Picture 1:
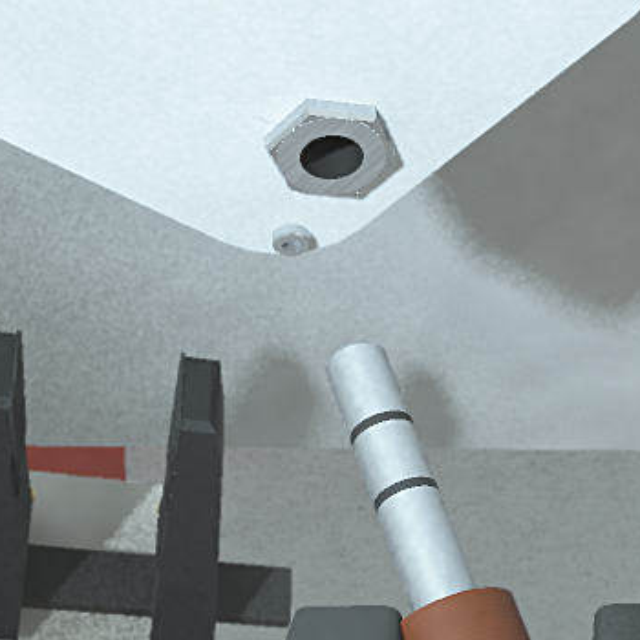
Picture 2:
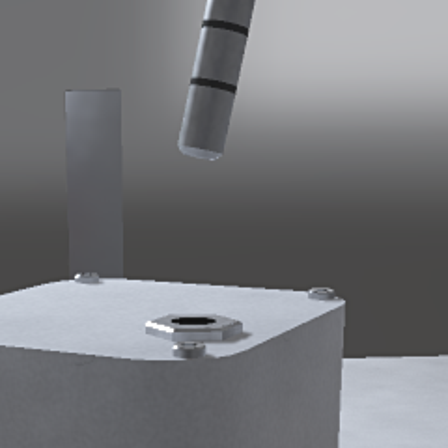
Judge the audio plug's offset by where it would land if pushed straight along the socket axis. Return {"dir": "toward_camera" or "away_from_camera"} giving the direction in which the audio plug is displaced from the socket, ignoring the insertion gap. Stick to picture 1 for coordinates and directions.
{"dir": "away_from_camera"}

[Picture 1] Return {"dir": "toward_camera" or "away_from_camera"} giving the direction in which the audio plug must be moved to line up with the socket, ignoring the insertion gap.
{"dir": "toward_camera"}

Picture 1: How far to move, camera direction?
1.5 mm toward the camera.

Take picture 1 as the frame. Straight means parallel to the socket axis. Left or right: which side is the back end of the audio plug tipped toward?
Right
